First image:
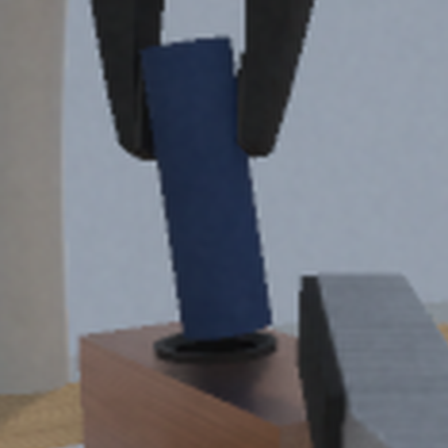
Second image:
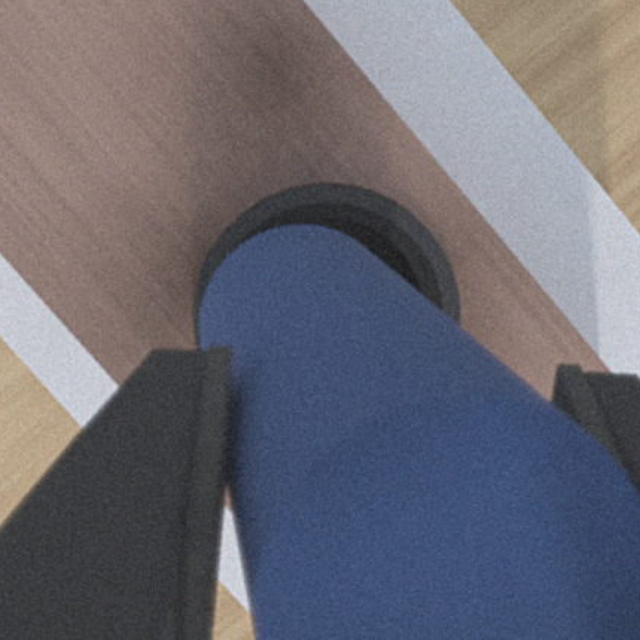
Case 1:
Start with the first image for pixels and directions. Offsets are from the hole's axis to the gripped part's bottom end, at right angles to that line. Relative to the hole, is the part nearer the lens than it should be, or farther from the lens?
Nearer
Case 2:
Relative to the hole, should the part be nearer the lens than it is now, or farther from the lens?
Farther
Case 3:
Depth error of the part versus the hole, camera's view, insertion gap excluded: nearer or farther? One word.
nearer
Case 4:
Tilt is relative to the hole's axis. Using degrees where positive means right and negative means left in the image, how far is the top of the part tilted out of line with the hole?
-5.7°
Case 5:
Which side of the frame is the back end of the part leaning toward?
Left
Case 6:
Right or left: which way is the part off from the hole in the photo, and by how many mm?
Right, 3 mm
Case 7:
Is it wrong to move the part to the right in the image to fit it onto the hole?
Yes
